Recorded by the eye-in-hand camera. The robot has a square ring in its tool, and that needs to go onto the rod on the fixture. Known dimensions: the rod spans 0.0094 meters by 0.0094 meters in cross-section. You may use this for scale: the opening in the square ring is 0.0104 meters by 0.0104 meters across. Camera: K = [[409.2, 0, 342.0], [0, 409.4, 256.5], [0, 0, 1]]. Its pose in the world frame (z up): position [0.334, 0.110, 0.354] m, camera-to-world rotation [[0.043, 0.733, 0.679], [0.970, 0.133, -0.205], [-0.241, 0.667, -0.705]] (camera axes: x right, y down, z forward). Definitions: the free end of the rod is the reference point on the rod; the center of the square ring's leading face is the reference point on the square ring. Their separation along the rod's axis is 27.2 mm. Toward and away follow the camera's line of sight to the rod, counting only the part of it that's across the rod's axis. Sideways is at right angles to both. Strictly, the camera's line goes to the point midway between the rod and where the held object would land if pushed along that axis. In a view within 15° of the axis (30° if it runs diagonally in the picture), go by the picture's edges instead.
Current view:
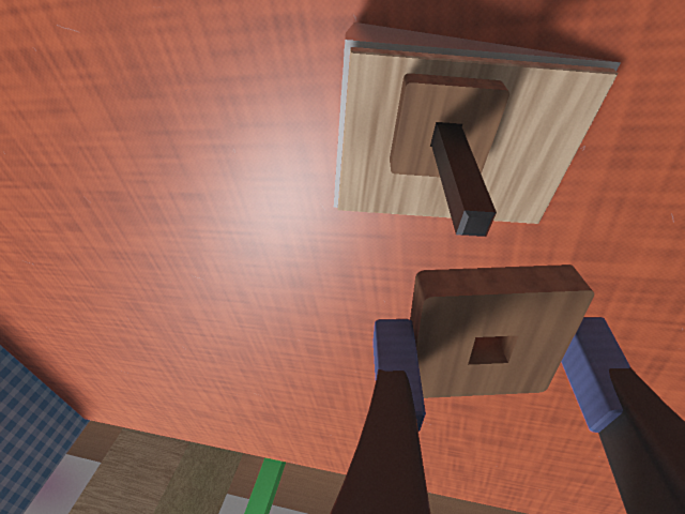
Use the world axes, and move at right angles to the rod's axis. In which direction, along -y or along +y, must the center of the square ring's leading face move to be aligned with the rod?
+y

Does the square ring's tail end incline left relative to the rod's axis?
no

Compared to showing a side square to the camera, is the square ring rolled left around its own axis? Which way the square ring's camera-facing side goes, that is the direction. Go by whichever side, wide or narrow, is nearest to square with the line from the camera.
no

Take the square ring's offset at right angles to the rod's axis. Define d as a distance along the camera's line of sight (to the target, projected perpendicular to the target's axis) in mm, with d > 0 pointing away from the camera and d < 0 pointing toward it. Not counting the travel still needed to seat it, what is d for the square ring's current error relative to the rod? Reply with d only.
8.0

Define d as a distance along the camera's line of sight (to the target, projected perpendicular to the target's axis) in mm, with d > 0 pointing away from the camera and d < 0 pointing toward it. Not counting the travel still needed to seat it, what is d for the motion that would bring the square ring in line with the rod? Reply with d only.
-8.0

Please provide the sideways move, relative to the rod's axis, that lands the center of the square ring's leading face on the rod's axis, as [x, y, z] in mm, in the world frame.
[-9.7, 3.0, -0.4]

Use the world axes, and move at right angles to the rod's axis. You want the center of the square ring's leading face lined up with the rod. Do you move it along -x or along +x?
-x

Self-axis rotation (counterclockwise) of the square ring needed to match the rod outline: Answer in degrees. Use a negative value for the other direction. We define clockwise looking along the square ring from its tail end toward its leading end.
-4.6

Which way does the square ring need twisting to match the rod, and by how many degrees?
Clockwise, 4.6°

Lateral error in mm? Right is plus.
-6.4 mm

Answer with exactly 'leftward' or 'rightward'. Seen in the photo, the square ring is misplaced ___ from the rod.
leftward

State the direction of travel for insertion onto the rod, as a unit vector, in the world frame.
[-0.03, -0.22, -0.97]
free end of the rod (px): (476, 226)
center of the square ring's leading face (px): (480, 322)
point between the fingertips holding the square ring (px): (484, 330)
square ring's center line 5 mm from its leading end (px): (486, 337)
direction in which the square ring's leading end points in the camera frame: [-0.05, -0.61, 0.79]
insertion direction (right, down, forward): [0.02, -0.70, 0.71]
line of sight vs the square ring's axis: 50.8°
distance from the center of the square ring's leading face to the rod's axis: 10.2 mm
